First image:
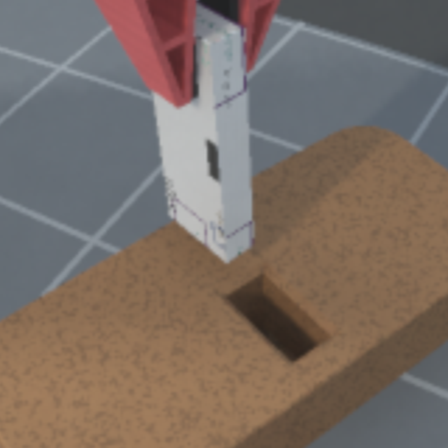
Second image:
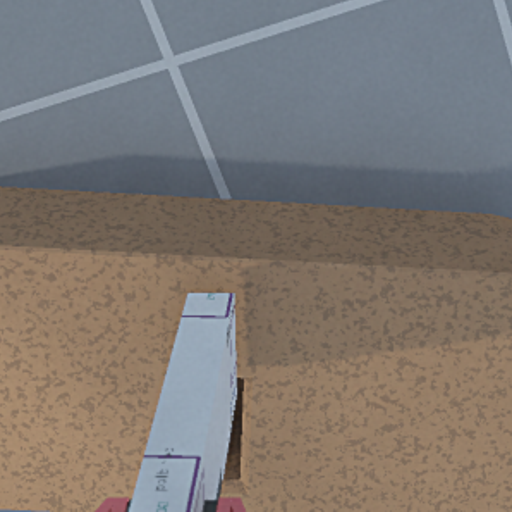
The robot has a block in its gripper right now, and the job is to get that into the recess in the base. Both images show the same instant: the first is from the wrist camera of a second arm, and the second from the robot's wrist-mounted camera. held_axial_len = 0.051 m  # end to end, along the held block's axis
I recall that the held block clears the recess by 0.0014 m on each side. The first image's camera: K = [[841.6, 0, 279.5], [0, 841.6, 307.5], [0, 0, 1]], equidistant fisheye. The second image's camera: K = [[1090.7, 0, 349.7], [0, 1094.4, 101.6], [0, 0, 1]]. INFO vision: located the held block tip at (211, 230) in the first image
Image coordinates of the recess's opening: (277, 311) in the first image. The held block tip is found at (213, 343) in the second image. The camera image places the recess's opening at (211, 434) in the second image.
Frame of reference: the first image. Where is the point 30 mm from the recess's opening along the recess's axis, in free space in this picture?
(279, 200)
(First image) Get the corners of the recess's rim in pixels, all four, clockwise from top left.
(224, 291), (263, 267), (332, 331), (292, 358)
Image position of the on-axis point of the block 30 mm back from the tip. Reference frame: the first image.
(200, 114)
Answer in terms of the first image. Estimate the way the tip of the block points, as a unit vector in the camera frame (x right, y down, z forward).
[0.01, 0.62, 0.78]
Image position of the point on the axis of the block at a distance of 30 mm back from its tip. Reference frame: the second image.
(185, 471)
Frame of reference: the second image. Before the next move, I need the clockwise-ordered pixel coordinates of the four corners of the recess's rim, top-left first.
(182, 380), (243, 383), (239, 486), (181, 484)
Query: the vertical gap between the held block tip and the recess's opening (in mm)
5 mm
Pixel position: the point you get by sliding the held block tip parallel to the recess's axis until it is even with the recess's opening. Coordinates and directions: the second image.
(216, 324)
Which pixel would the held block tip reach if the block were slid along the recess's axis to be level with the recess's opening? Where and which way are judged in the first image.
(212, 247)
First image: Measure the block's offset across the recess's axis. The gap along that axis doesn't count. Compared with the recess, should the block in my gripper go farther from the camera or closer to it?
It should go closer to the camera.
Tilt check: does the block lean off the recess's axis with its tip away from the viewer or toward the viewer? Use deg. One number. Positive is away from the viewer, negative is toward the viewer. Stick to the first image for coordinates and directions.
0
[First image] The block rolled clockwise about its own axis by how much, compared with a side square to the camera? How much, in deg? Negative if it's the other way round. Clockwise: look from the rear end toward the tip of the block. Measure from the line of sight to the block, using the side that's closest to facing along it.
-36
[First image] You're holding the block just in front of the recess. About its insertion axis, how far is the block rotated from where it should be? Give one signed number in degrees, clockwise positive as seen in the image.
-3°
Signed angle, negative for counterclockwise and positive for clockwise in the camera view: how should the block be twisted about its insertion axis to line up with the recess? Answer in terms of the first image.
3°
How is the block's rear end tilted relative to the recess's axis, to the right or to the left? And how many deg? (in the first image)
Left, 1 degree
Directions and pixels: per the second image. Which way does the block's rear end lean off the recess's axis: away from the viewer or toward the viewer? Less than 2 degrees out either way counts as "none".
none
